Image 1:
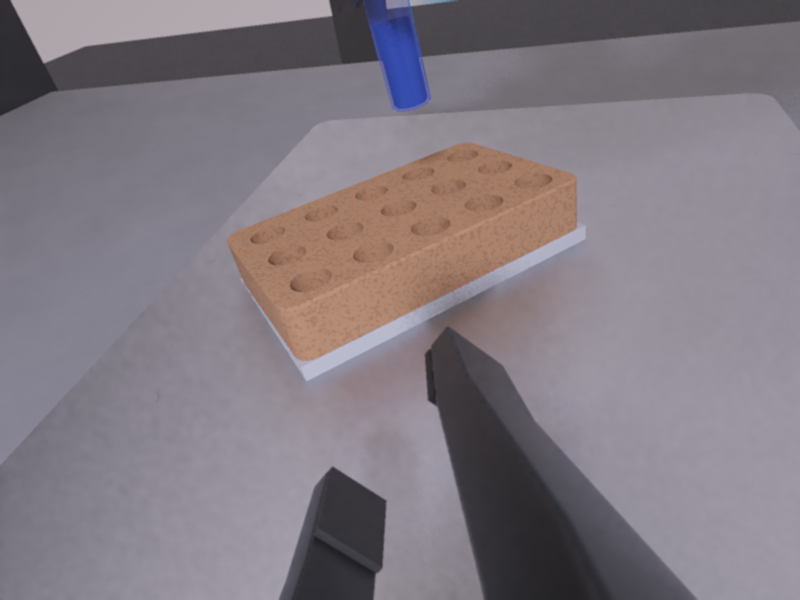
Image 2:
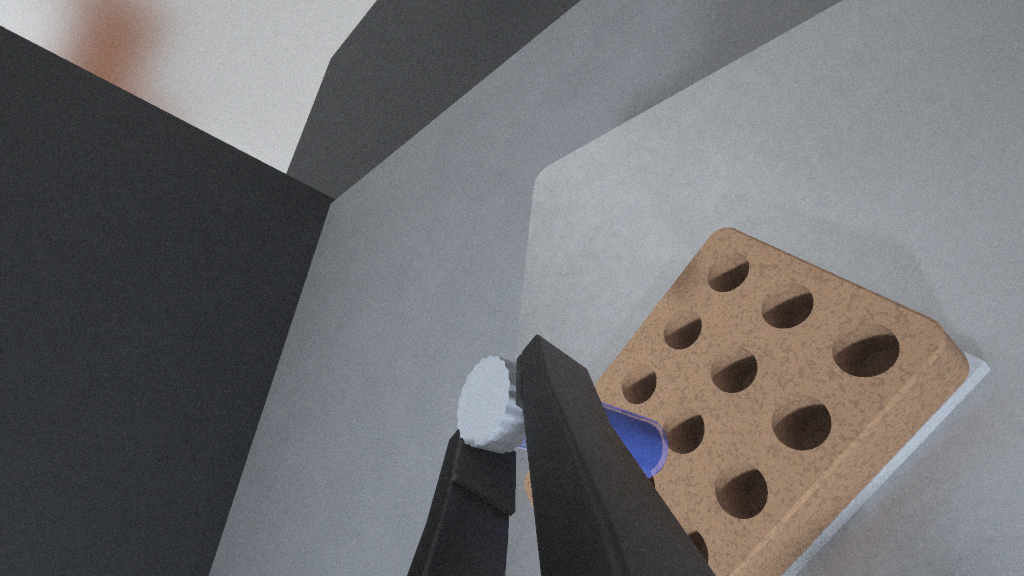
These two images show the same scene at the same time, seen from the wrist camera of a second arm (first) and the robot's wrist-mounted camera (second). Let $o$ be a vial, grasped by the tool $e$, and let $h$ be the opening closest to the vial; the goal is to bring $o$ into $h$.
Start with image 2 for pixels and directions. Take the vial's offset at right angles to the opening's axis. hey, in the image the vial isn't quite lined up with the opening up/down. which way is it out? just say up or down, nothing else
up

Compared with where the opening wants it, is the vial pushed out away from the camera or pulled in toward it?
Pulled in

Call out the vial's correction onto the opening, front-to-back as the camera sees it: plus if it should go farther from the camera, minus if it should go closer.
+0.7 mm

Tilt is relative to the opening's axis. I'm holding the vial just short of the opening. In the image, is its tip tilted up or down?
Up

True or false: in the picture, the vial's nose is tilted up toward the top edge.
True

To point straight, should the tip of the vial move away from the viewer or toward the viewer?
away

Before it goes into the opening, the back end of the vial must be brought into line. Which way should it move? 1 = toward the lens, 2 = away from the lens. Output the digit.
1

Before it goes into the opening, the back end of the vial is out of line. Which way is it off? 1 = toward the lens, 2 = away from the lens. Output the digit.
2
